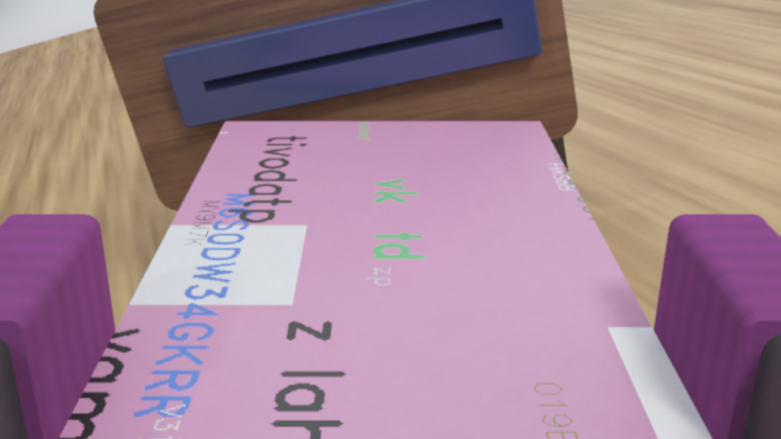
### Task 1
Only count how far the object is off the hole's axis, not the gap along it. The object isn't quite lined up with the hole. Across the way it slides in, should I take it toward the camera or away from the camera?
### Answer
toward

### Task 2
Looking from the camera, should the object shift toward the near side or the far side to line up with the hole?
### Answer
Near side

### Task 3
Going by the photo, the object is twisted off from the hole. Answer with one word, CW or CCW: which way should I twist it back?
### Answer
CCW

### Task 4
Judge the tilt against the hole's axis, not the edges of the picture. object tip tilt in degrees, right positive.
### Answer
-2

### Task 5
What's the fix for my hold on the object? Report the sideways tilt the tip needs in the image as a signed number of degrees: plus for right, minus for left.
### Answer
2°

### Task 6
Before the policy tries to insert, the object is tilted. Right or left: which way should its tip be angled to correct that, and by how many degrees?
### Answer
Right, 2 degrees

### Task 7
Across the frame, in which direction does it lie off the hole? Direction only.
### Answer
right

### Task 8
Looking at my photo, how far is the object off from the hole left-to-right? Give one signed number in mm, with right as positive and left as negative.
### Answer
+7.8 mm

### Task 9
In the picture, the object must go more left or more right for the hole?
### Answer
More left
